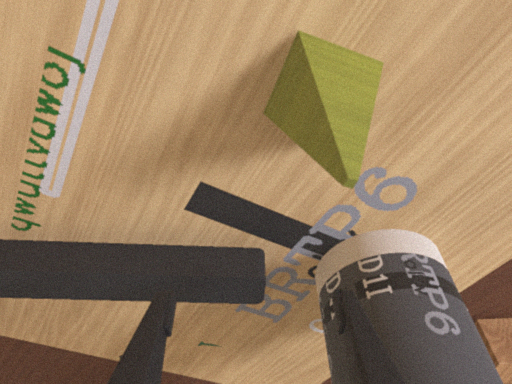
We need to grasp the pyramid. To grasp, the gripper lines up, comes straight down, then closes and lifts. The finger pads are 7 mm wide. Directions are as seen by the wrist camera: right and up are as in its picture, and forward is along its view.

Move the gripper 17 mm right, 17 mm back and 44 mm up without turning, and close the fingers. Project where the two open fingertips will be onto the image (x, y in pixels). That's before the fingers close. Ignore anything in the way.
[219, 173] and [397, 171]

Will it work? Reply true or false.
false

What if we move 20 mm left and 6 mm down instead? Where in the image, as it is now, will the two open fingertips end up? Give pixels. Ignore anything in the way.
[119, 312] and [276, 310]

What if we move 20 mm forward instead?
[186, 282] and [322, 280]

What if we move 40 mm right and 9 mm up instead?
[285, 272] and [442, 270]
